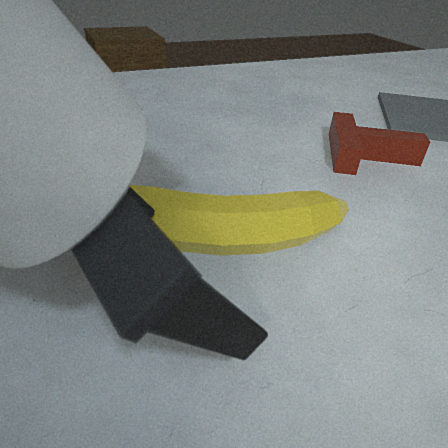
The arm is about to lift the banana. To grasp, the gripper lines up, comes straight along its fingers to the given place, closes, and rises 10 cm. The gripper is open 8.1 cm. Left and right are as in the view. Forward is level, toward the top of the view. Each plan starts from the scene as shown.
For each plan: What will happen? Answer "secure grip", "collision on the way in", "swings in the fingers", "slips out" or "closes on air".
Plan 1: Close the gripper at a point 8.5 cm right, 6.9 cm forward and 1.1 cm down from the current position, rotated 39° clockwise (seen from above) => slips out
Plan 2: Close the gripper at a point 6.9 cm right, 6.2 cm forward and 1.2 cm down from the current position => secure grip
